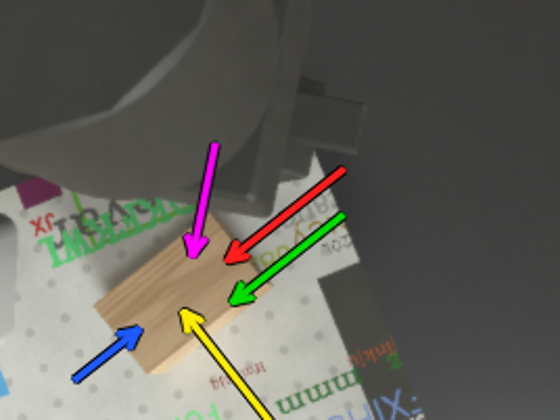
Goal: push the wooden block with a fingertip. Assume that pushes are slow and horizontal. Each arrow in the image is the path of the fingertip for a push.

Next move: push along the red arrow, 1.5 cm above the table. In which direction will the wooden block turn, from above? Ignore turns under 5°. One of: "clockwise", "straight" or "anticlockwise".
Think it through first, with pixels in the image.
The push goes from (342, 170) to (228, 260).
In the image, it goes mostly left.
The center of mass is at (186, 295).
The push's line passes through the center of mass.
Pushing left, through the center of mass, slides it with almost no turn.
Answer: straight
